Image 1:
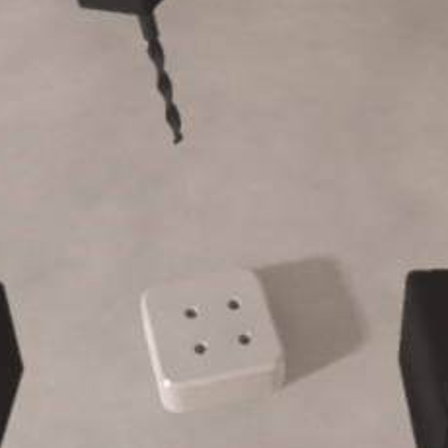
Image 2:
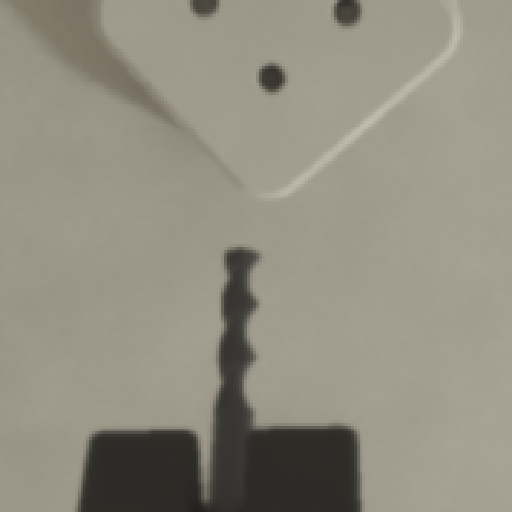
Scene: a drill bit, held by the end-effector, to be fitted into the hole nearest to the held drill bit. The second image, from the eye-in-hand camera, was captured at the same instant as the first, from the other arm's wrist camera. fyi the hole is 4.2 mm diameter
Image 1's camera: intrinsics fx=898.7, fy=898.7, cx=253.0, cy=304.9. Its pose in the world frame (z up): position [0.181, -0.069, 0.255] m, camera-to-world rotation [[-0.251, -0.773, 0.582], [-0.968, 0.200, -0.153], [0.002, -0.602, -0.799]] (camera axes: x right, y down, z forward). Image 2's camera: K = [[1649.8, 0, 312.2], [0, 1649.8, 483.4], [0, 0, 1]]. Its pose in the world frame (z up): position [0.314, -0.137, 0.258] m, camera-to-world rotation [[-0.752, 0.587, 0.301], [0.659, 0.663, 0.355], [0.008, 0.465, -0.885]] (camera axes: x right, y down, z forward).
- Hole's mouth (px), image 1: (191, 312)
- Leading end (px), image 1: (178, 139)
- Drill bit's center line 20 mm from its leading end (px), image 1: (161, 76)
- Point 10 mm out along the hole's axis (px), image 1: (189, 294)
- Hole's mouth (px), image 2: (270, 78)
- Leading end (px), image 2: (242, 255)
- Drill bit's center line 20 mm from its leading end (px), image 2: (237, 357)
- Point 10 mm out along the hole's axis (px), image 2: (269, 96)
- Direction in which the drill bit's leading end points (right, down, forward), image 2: [-0.01, -0.61, 0.80]
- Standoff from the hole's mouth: 74.5 mm
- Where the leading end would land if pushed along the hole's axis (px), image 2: (257, 81)
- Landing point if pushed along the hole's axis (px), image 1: (192, 308)
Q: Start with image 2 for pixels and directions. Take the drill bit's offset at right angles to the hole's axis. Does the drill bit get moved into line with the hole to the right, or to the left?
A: right
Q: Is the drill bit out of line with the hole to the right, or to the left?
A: left
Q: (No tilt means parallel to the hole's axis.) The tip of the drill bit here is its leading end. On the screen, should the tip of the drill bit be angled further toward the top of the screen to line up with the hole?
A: No
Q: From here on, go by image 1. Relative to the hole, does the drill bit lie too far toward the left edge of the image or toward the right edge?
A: It lies too far toward the right edge.
